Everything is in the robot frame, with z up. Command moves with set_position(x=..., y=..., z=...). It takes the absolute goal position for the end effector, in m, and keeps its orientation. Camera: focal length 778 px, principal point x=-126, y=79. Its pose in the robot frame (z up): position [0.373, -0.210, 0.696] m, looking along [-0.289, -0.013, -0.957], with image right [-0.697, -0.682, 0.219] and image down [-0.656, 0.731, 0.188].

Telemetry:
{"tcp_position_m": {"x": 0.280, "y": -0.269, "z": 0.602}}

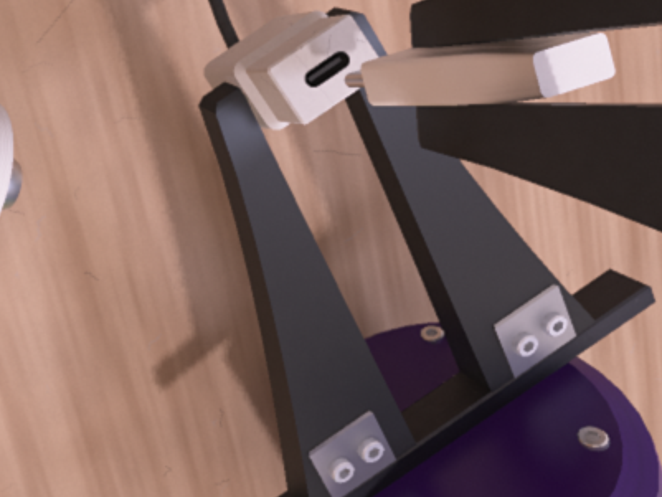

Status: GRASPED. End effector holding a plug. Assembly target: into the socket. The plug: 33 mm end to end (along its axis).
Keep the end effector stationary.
set_position(x=0.280, y=-0.269, z=0.602)
